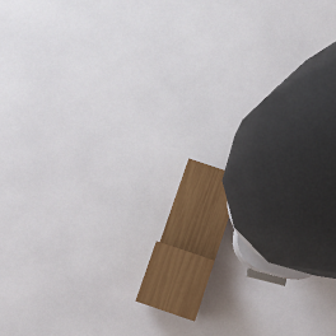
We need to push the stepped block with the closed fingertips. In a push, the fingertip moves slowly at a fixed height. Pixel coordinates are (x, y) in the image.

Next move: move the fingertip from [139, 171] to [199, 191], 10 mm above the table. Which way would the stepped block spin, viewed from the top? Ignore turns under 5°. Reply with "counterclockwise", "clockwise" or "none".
clockwise

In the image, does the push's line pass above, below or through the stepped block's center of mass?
Above it

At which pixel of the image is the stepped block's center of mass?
[186, 254]

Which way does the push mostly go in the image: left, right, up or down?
right
